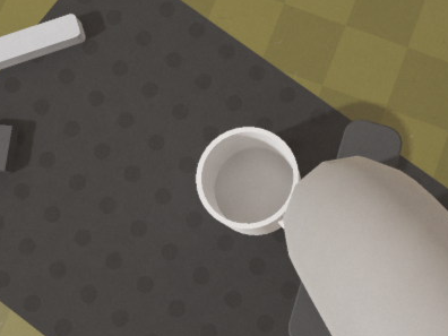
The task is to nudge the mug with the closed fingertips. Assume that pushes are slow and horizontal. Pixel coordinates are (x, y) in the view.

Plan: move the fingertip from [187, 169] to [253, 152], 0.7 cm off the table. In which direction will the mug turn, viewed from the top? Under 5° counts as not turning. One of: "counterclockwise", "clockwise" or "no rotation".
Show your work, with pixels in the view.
In the view, it goes mostly right.
The center of mass is at [258, 190].
The push's line passes above the center of mass.
Pushing right, above the center of mass, turns it clockwise.
Answer: clockwise
